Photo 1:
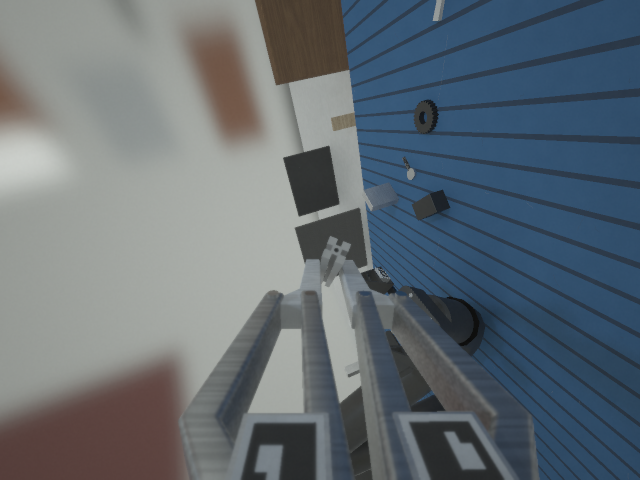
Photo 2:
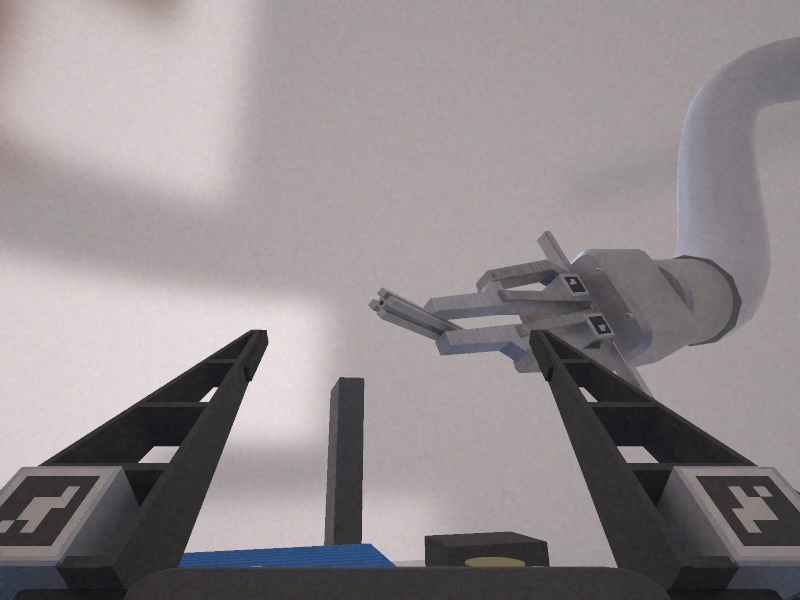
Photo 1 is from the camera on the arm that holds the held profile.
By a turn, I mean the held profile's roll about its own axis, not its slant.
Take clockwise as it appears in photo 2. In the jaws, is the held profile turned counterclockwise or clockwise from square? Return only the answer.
Counterclockwise

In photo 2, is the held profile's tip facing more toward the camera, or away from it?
Toward

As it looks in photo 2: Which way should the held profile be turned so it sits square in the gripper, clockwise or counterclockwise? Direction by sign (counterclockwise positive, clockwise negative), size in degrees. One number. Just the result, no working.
-22
